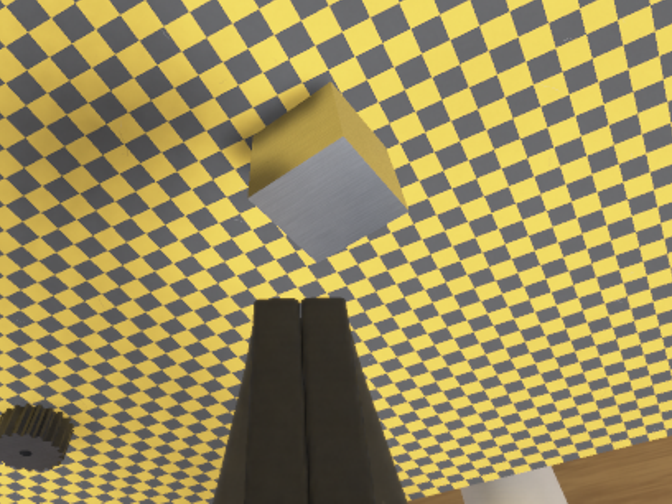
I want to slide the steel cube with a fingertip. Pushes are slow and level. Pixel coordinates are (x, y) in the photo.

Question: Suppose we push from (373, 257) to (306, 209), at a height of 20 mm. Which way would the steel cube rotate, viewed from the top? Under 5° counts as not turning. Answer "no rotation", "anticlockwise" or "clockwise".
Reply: clockwise

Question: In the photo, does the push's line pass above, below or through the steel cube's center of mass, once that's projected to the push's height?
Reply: Below it

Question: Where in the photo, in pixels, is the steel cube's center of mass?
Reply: (324, 170)

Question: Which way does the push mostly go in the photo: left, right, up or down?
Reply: left
